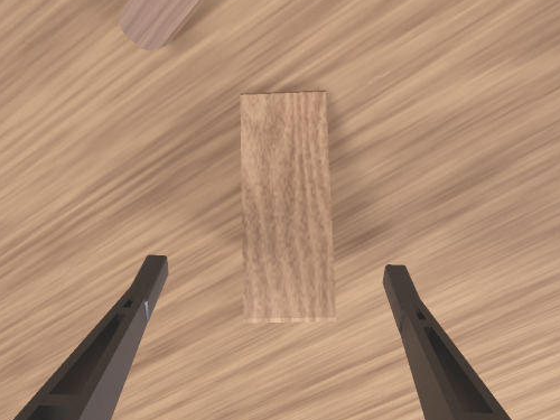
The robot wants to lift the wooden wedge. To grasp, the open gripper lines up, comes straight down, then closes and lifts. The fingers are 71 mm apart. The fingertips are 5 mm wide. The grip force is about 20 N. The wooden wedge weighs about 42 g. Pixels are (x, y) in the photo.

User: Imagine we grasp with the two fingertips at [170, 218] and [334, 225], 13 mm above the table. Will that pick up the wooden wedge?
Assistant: Yes
